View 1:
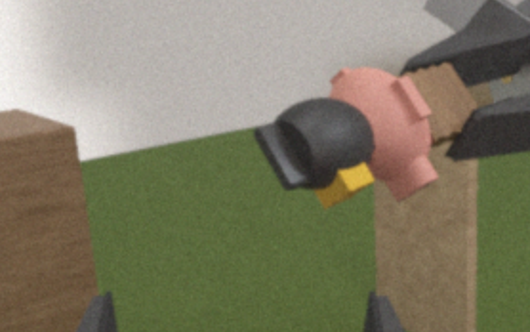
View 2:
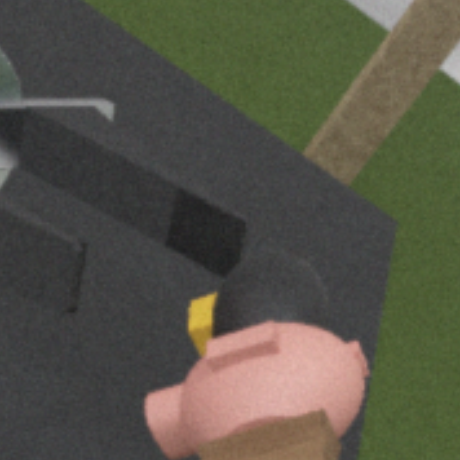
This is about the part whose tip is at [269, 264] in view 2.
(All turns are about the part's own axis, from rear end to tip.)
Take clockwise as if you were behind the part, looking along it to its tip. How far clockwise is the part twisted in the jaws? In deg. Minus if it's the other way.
-21
